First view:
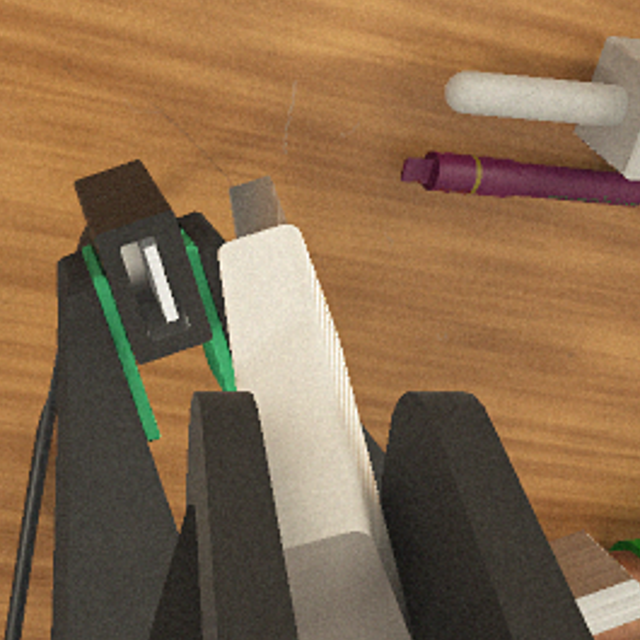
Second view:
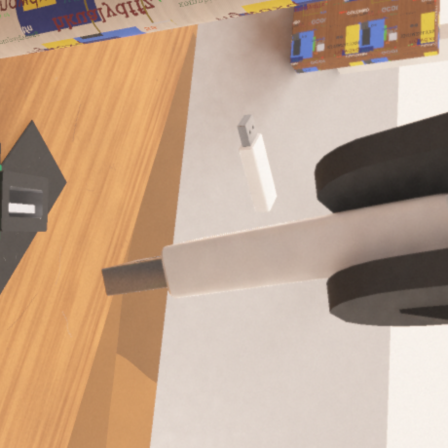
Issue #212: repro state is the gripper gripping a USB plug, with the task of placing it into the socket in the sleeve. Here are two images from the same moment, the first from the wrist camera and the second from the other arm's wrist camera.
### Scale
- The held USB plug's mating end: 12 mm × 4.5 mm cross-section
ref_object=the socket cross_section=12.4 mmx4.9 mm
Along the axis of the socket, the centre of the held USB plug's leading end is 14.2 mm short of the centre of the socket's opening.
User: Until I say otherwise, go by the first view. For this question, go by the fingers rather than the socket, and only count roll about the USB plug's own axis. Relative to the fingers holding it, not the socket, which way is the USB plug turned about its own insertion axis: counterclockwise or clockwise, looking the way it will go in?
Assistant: Counterclockwise

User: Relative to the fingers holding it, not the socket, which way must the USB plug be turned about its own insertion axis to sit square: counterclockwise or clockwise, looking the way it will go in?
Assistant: Clockwise

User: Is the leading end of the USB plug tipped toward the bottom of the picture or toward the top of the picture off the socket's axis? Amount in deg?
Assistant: up, 16 degrees

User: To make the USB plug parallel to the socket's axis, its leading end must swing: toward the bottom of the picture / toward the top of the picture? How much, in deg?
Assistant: down, 16 degrees

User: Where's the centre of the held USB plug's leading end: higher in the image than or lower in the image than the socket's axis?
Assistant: higher

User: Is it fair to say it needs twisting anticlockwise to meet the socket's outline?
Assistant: No

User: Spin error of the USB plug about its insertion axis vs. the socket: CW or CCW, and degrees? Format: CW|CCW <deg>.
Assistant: CCW 5

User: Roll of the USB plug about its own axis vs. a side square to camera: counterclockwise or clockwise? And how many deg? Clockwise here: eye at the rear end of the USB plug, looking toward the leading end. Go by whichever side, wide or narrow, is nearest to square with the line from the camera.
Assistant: counterclockwise, 8 degrees

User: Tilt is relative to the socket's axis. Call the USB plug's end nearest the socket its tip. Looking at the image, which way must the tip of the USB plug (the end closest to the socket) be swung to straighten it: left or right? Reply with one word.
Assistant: left

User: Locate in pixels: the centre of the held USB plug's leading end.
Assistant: [266, 227]

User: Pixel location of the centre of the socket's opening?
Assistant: [155, 288]

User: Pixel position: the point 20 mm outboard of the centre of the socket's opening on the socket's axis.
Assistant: [188, 356]

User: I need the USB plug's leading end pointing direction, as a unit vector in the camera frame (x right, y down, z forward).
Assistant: [0.00, -0.54, 0.84]

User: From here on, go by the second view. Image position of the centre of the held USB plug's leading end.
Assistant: [122, 277]

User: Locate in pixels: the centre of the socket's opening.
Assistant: [26, 202]

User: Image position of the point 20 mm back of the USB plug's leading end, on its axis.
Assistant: [234, 259]

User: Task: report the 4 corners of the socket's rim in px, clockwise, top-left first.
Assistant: [9, 185], [42, 190], [42, 218], [8, 216]

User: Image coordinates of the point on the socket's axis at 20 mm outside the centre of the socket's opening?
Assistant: [142, 204]

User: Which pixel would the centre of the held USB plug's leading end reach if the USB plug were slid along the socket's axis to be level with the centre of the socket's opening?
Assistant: [45, 273]

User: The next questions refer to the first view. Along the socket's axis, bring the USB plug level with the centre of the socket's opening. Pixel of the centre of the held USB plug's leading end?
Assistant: [235, 190]

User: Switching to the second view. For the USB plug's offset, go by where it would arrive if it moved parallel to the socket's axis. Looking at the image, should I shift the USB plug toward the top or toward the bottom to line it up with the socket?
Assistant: Shift it toward the top of the image.
